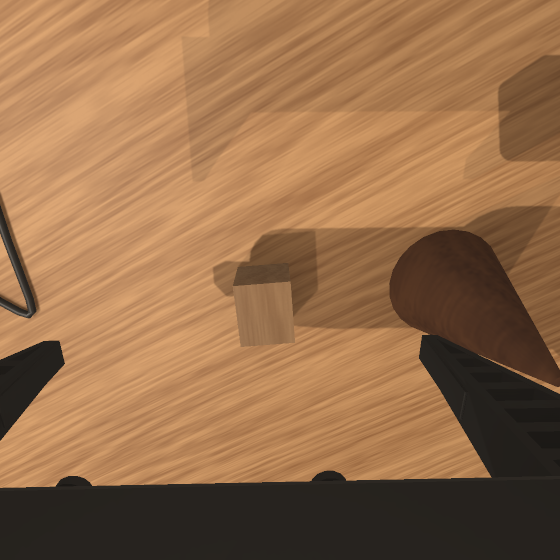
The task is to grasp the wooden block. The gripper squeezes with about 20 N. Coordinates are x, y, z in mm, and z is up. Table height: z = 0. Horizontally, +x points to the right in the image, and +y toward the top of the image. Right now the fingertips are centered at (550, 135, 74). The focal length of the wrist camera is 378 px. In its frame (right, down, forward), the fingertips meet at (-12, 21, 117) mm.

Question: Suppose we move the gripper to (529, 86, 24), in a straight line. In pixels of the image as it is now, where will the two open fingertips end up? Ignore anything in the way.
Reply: (92, 387) and (324, 383)

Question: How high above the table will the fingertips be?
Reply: 24 mm

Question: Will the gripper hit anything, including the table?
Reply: No

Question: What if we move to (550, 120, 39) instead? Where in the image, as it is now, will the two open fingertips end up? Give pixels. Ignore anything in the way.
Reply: (114, 338) and (384, 334)

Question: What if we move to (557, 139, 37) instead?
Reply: (127, 293) and (405, 289)
